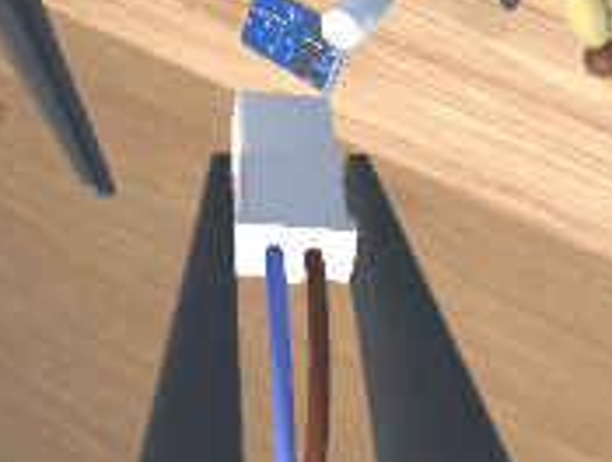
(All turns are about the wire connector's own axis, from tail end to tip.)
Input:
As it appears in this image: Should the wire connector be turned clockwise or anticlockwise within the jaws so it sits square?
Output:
Anticlockwise
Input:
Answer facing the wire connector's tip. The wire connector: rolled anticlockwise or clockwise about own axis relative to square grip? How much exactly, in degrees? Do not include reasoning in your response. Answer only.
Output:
Anticlockwise, 5°
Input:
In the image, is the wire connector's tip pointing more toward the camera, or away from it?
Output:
Away
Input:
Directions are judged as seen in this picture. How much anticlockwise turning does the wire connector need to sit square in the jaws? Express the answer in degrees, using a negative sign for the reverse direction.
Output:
5
